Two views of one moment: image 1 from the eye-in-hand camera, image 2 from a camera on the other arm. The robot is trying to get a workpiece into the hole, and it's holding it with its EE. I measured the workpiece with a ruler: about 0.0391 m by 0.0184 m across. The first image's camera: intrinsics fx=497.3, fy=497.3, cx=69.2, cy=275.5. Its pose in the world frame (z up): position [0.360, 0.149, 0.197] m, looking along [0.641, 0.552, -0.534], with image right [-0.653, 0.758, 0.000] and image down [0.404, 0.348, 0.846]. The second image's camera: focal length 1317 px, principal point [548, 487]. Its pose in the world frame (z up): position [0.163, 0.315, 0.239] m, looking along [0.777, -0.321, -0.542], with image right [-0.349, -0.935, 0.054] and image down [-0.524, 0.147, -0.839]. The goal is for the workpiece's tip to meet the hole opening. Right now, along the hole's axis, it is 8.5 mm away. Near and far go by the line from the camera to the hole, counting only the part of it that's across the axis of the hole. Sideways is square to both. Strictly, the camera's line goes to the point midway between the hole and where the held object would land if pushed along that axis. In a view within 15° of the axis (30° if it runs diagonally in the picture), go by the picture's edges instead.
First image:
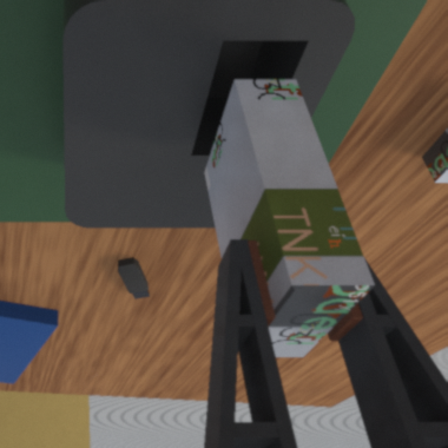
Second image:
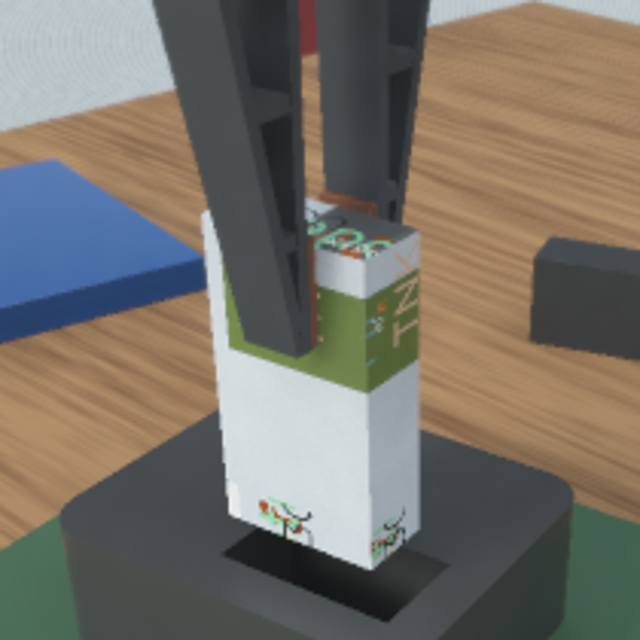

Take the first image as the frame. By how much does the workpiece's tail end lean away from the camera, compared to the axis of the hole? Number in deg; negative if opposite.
0
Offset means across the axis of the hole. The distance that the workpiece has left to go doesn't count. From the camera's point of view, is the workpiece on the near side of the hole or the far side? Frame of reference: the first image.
The far side.
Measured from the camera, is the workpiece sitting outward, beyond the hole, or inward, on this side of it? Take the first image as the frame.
Outward
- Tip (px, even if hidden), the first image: [245, 128]
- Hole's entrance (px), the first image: [243, 104]
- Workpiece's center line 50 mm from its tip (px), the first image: [279, 252]
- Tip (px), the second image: [324, 525]
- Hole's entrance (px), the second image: [335, 559]
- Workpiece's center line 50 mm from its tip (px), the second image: [314, 325]
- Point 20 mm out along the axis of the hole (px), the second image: [332, 486]
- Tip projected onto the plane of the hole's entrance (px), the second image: [325, 555]
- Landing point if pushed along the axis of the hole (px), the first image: [240, 111]
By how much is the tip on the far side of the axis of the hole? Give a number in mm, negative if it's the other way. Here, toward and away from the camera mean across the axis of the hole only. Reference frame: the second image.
1.8
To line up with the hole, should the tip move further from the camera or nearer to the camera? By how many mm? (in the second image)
Nearer, 1.8 mm
